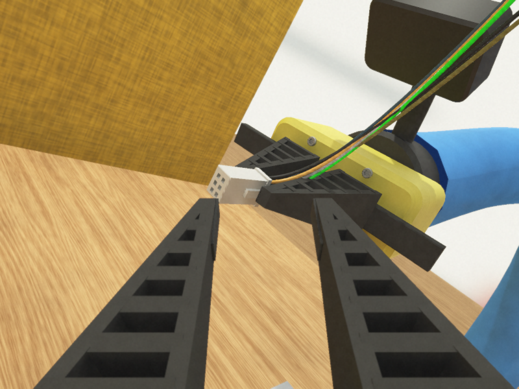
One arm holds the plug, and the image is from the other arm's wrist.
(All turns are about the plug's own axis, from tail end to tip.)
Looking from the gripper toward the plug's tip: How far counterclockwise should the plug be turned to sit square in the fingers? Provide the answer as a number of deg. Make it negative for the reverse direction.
-4.3
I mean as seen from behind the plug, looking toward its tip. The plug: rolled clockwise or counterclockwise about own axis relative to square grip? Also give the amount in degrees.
counterclockwise, 4.3 deg
